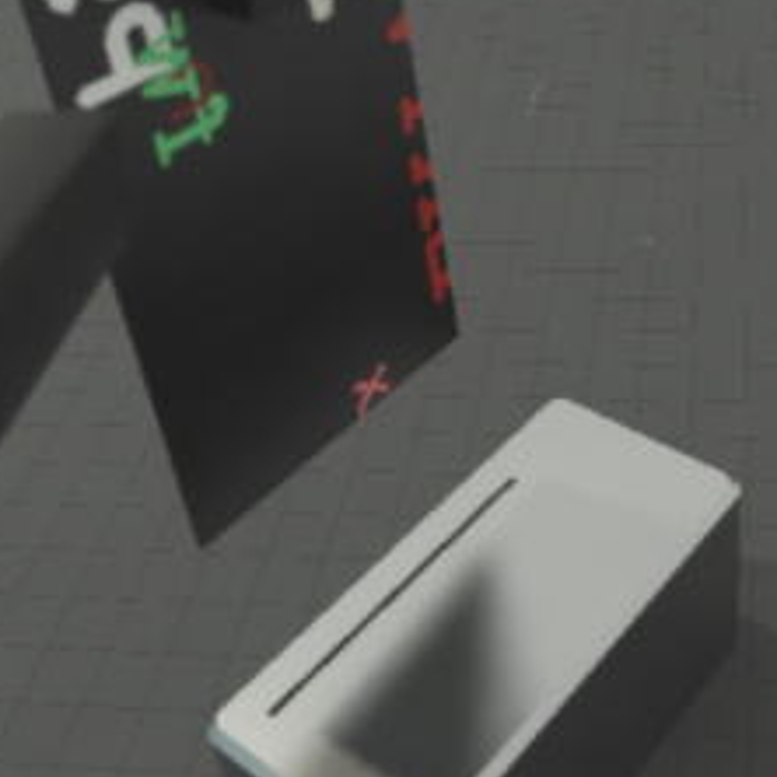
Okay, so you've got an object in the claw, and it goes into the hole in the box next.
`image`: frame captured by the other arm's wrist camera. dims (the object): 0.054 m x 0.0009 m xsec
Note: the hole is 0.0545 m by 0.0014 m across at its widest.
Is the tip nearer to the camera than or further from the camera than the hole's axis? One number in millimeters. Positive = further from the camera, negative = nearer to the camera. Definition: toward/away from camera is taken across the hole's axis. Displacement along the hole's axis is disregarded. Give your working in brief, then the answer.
Tip at (341, 432), hole at (402, 586)
Gap along the axis ≈ 26.1 mm
Pushed straight in, it lands at (368, 553)
Its miss has a component of 40.3 px further from the camera
Scale that way ≈ 4.9 px/mm
Offset = 40.3 / 4.9 = 8.2 mm
Answer: +8.2
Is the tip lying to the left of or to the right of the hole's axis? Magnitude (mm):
Left, 3.9 mm
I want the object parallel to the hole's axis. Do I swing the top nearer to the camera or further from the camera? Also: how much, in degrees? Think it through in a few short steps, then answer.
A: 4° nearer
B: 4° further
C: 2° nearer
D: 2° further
If it were straight, the object would be seen about 48° from end-on
It's seen about 52° from end-on
Its top leans 52 - 48 = 4° further from the camera, so its tip points nearer to the camera
Answer: A
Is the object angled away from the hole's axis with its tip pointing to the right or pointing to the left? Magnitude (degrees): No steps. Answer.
Right, 1°
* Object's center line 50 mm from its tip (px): (268, 126)
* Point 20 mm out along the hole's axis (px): (382, 494)
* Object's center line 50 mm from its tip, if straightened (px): (274, 138)
